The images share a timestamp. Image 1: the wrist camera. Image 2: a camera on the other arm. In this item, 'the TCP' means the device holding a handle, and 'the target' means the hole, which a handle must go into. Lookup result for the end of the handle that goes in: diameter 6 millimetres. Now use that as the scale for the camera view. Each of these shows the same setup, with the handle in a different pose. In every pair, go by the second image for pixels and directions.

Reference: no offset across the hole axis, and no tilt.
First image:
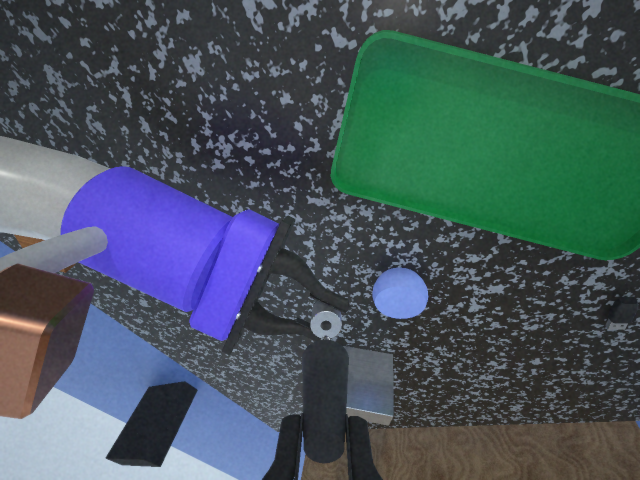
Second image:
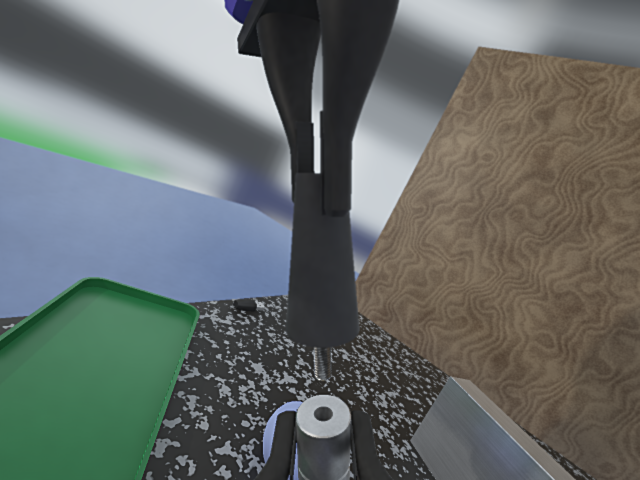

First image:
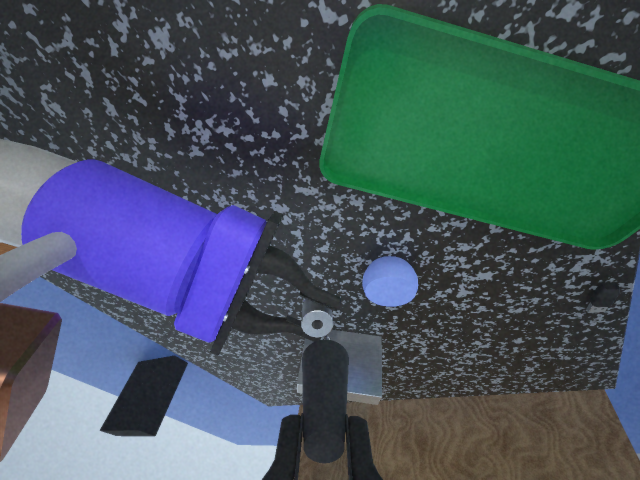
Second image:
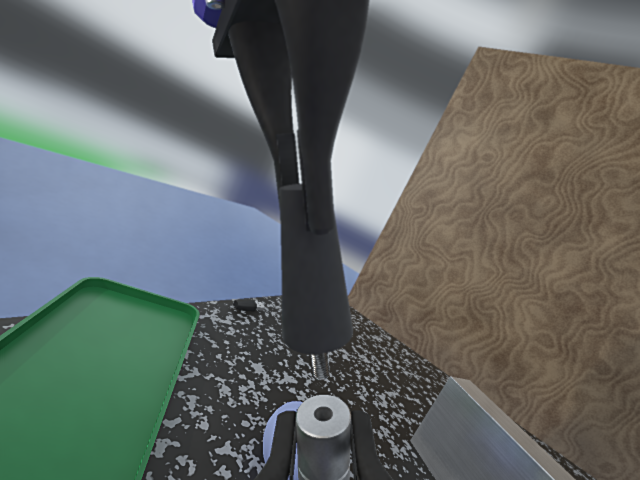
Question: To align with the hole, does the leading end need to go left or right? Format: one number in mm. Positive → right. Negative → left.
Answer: 0.5
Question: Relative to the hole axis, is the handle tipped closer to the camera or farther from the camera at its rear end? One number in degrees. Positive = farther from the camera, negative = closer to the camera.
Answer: -5
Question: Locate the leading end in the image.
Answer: [321, 374]
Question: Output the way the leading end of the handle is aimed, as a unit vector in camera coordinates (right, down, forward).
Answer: [0.07, 0.94, 0.32]

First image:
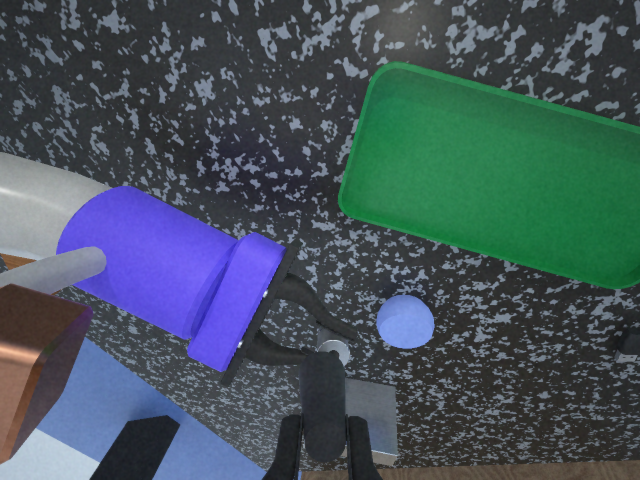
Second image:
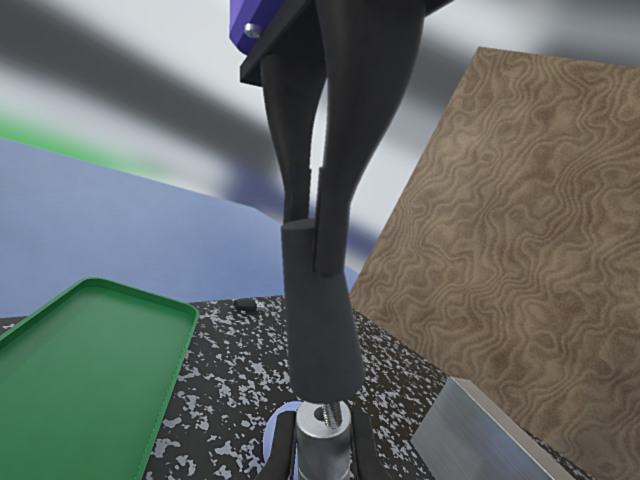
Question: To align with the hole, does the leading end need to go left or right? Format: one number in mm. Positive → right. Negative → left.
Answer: -3.5
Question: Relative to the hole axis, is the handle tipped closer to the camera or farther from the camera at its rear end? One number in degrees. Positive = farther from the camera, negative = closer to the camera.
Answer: -2
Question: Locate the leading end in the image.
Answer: [333, 421]
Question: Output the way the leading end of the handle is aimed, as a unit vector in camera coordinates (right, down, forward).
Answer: [0.12, 0.96, 0.26]

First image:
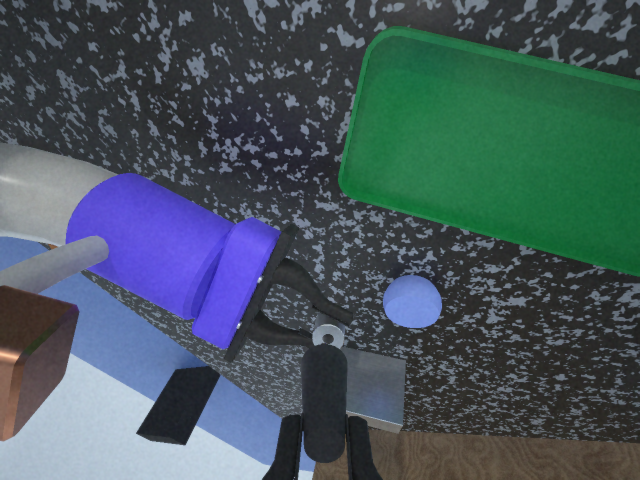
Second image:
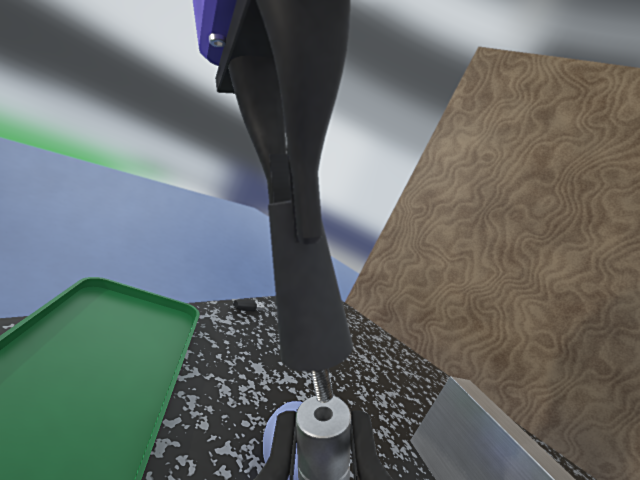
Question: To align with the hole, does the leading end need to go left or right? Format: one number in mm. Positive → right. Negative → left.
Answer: -0.6
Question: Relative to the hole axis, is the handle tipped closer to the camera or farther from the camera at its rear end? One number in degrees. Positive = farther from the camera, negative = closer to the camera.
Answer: 2
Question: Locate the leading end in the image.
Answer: [324, 397]
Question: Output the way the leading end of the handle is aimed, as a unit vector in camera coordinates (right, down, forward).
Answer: [0.15, 0.97, 0.20]

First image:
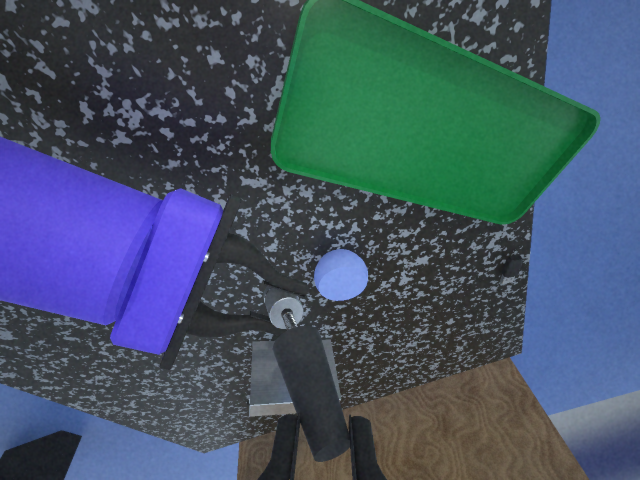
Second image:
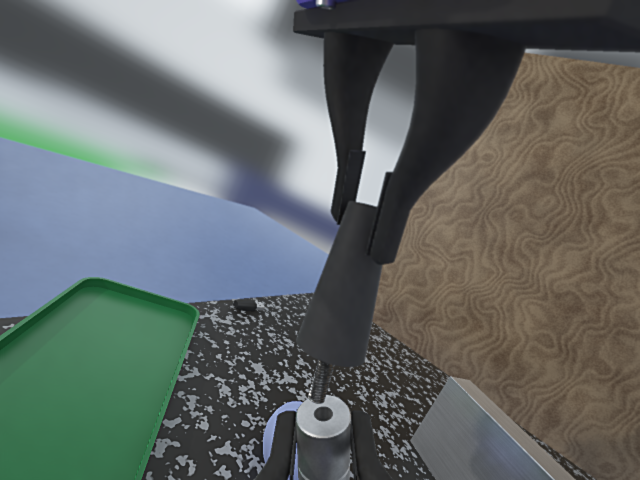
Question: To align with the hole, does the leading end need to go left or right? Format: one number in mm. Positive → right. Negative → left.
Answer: 2.4
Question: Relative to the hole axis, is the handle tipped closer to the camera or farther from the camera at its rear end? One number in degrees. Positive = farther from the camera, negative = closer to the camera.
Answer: 10
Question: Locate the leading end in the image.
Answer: [316, 398]
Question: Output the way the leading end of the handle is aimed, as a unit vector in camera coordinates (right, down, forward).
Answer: [-0.27, 0.96, 0.06]

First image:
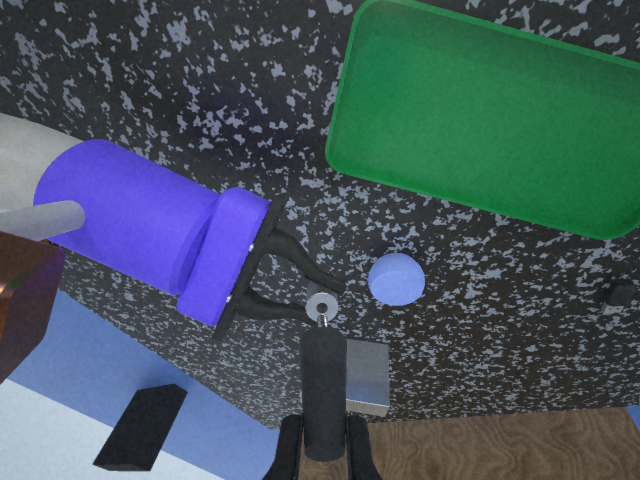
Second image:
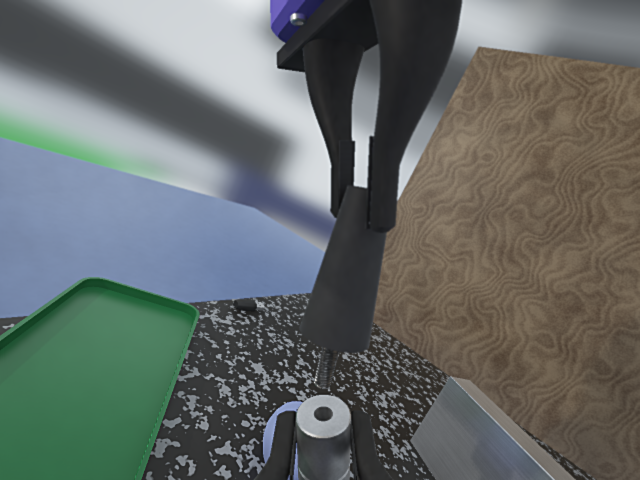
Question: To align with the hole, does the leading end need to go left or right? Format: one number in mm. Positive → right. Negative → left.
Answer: 0.3
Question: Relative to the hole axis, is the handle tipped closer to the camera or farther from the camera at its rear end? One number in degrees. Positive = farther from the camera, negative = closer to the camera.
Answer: 7
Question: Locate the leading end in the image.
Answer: [322, 384]
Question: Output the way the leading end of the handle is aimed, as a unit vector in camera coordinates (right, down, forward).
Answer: [-0.23, 0.97, 0.12]
